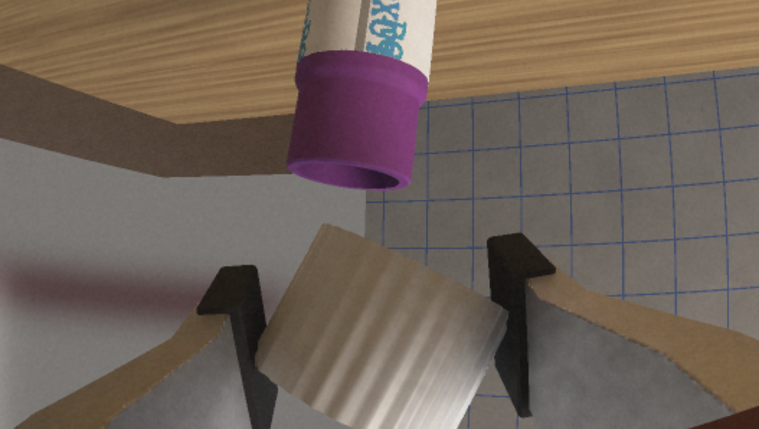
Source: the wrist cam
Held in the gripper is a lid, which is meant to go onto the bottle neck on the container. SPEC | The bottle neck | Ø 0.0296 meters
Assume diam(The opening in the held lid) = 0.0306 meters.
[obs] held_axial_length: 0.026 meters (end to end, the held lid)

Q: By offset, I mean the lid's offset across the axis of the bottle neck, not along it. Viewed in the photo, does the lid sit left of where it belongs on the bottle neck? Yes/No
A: No

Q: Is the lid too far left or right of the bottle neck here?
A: right

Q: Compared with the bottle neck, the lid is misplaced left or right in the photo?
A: Right

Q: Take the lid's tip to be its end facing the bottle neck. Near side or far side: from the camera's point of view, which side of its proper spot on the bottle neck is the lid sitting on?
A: Near side

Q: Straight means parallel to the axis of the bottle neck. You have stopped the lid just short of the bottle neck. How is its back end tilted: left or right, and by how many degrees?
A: Left, 19.8°

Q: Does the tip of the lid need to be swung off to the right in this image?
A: No.

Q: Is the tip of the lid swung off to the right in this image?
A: Yes.
